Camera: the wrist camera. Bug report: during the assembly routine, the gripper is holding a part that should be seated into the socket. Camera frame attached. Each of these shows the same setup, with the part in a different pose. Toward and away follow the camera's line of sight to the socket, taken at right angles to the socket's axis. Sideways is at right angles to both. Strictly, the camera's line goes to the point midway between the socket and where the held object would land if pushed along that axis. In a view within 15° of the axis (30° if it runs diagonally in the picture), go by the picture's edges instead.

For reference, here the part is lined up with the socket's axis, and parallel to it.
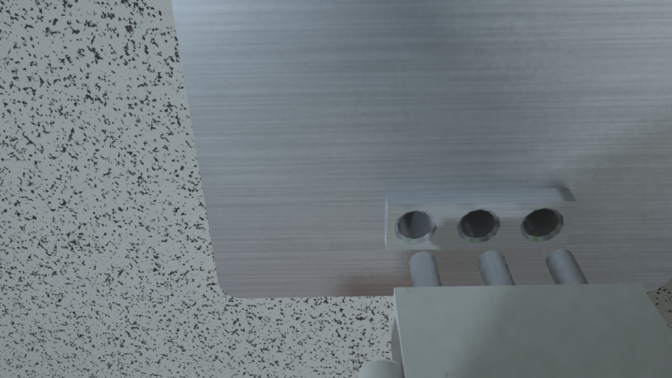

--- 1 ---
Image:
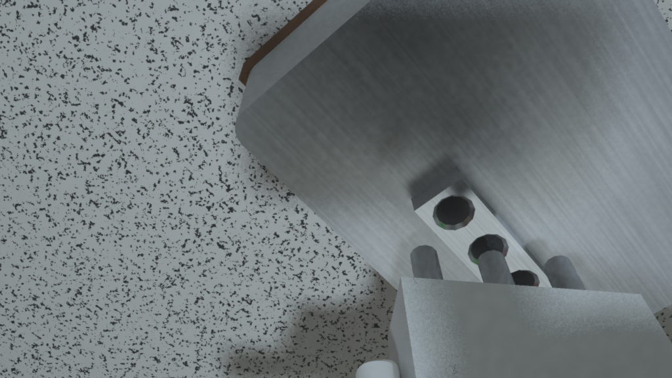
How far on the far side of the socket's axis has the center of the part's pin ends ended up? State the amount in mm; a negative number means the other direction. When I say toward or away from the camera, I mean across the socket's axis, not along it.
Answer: -7.8
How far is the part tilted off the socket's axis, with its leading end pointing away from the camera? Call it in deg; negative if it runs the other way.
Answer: -1.7
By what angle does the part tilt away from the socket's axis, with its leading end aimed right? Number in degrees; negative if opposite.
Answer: +2.1
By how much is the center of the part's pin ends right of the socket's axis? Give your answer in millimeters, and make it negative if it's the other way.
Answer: -0.3
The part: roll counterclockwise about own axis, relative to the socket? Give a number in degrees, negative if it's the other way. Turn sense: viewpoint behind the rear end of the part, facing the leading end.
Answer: +43.5

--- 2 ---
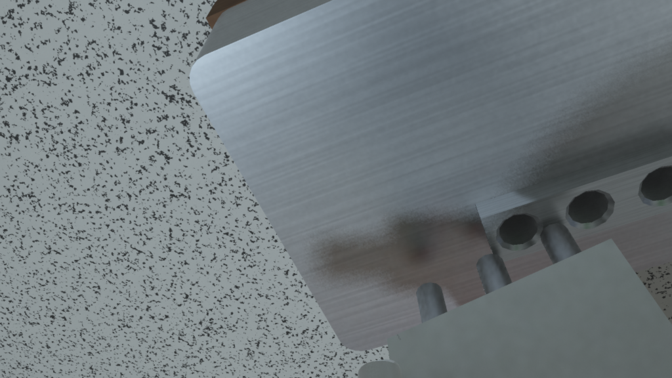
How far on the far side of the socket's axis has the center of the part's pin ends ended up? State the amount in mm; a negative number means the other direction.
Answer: +1.5
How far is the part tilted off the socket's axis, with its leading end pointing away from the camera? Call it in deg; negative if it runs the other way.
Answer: +1.1
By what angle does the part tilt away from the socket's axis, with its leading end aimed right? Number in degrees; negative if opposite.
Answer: -0.8
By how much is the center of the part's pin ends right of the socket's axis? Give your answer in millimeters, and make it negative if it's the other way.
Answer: -18.9
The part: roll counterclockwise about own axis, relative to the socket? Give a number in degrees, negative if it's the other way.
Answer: +9.4
